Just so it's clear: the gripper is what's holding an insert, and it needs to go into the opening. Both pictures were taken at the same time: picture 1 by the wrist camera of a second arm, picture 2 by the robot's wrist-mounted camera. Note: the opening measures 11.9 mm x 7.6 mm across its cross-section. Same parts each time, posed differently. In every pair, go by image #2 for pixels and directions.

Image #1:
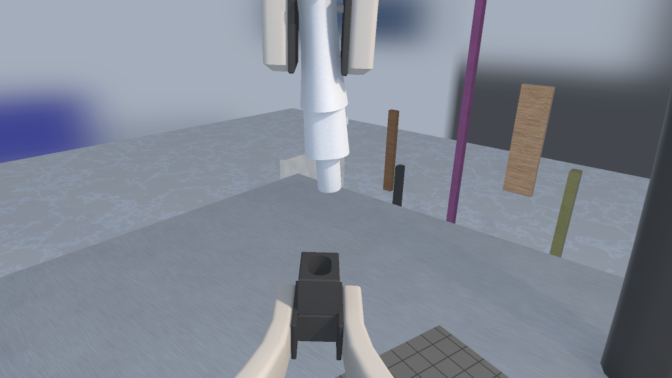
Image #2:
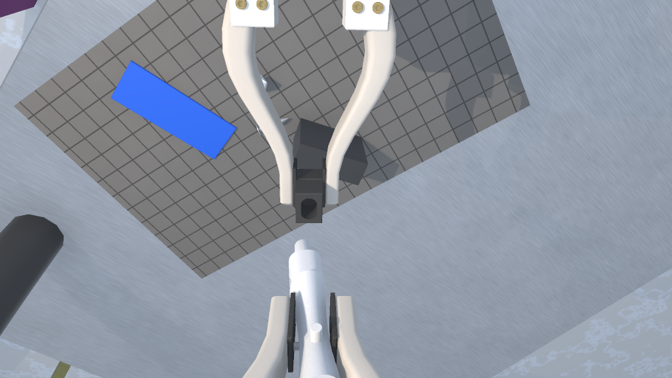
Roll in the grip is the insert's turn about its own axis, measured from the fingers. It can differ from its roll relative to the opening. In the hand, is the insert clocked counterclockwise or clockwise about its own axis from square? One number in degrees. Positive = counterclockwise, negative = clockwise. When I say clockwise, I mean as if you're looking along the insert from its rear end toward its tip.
0
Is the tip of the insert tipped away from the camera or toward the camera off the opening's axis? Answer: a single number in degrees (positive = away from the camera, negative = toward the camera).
2
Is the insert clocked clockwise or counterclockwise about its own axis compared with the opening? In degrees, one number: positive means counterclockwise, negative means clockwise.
0
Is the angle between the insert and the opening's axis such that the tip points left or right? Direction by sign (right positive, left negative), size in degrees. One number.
-6
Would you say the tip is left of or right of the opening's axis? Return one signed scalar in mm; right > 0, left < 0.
-2
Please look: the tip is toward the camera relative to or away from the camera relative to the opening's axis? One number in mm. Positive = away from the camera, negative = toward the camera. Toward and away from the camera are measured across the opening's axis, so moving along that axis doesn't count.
2
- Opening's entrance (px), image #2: [308, 209]

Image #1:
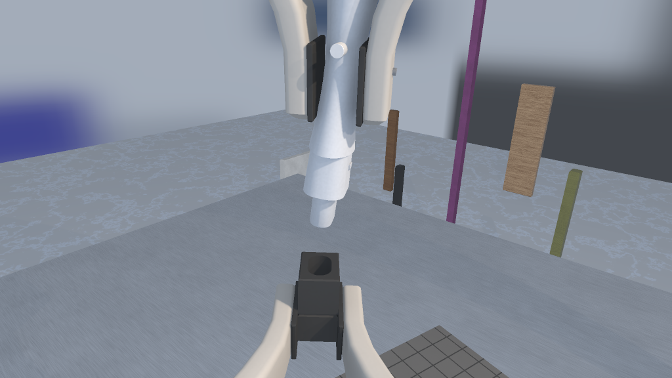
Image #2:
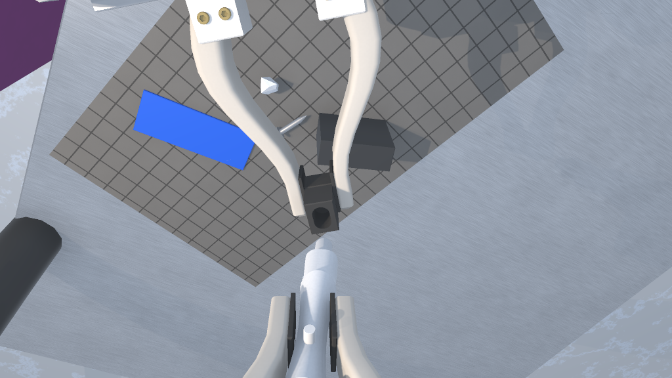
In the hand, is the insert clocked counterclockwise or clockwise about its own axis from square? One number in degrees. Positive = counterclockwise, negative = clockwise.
0
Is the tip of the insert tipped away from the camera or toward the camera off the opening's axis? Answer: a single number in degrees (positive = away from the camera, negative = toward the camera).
3
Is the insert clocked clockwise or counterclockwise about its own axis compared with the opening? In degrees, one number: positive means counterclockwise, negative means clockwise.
-12
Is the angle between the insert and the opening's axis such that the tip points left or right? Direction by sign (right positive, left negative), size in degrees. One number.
6
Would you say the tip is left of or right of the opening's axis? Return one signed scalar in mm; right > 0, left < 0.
1
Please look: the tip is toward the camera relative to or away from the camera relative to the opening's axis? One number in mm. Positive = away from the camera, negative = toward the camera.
5
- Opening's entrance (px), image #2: [321, 218]

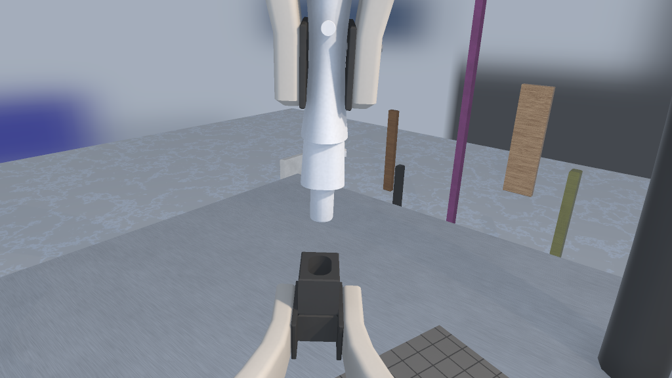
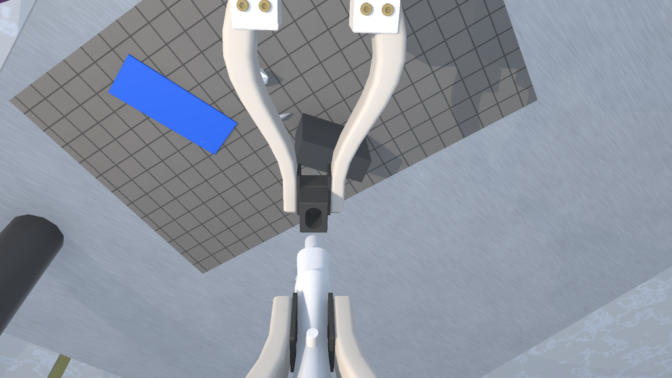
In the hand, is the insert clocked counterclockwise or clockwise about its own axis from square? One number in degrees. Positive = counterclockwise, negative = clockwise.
0
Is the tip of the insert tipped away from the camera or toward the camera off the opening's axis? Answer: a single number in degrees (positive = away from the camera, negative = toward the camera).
0
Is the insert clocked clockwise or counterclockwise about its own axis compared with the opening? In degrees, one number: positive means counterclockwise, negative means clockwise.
0
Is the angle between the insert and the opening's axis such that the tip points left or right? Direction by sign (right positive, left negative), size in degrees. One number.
0
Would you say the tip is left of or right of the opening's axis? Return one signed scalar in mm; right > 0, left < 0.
0
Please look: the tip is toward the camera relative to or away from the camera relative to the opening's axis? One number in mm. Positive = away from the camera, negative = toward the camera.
0
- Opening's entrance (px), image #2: [313, 218]
